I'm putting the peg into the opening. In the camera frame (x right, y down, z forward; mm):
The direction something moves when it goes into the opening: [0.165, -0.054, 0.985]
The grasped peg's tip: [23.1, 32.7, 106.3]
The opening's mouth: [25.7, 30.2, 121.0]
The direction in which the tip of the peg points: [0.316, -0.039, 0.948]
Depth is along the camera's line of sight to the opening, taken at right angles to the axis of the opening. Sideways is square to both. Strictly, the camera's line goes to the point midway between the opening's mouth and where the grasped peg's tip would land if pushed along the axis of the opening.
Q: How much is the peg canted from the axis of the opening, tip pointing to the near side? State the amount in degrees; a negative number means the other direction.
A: -2
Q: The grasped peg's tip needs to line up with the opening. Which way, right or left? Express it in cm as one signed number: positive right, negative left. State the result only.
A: 0.0
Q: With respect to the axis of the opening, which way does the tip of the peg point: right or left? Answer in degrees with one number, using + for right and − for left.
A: 9
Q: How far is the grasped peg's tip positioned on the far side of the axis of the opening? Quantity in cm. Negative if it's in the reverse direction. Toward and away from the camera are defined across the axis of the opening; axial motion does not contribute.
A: 0.2
